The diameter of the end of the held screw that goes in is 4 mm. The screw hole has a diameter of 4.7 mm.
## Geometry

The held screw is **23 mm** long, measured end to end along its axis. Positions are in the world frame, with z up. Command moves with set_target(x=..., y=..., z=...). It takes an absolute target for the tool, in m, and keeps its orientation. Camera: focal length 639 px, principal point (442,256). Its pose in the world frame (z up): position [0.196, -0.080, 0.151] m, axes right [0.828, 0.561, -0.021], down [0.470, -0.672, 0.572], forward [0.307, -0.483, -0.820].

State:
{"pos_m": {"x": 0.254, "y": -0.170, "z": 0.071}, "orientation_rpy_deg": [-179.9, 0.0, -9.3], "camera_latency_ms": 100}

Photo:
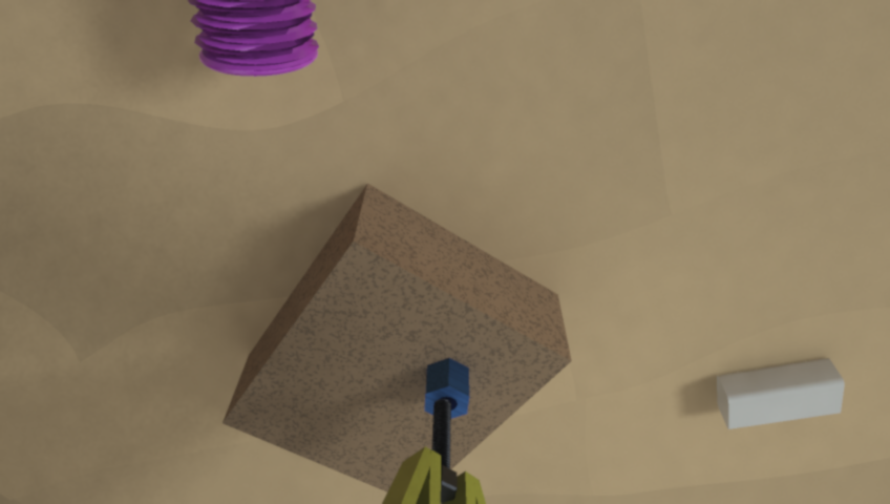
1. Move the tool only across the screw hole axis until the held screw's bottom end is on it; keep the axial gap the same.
set_target(x=0.255, y=-0.169, z=0.071)
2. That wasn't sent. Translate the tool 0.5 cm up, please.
set_target(x=0.254, y=-0.170, z=0.076)
